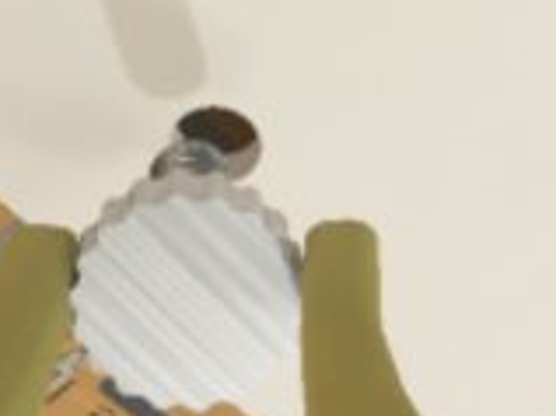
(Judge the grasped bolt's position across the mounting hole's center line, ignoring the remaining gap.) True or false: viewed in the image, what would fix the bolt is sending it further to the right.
True
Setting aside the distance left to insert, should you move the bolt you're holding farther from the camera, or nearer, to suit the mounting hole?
Farther
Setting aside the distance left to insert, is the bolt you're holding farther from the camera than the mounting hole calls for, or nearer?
Nearer
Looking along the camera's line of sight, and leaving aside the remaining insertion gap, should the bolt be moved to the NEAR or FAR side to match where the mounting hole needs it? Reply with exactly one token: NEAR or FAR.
FAR
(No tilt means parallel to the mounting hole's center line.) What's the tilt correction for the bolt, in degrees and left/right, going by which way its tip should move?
3° right
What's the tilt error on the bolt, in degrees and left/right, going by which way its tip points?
3° left
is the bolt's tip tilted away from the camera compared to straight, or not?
yes
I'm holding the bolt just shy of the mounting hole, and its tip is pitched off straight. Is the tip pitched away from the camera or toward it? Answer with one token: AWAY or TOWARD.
AWAY
